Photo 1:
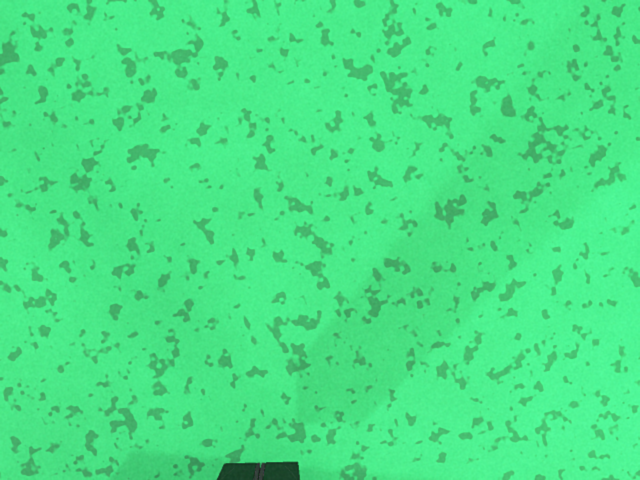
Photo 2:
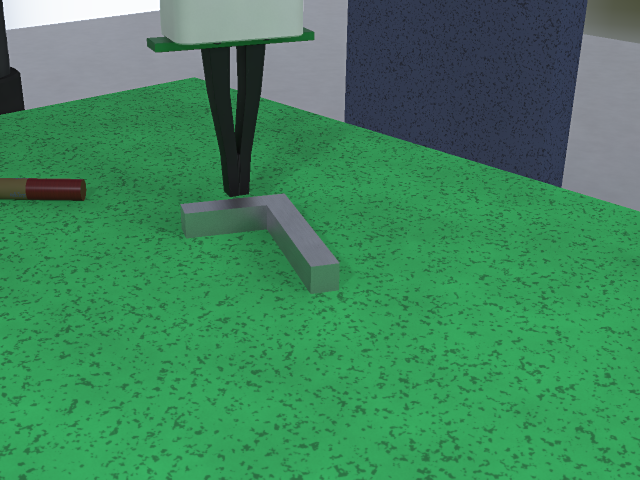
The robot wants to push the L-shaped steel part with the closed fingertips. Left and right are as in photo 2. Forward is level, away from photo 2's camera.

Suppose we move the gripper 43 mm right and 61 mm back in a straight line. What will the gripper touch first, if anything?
The L-shaped steel part
